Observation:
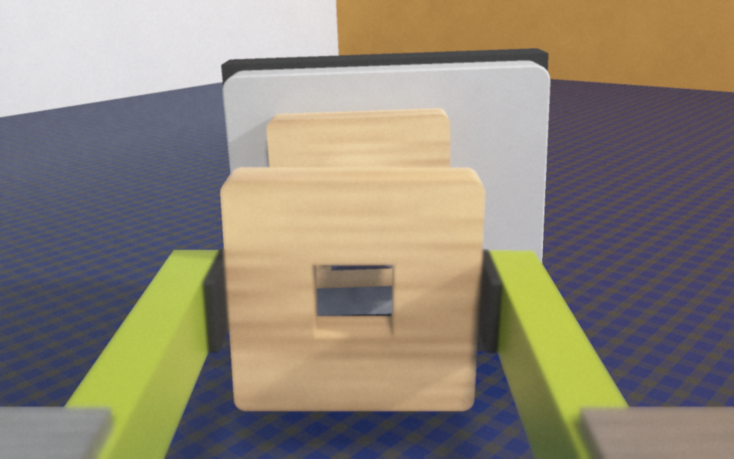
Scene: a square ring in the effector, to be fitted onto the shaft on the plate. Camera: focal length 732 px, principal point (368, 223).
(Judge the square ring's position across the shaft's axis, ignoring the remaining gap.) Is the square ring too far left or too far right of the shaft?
left
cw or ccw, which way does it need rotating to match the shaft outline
ccw
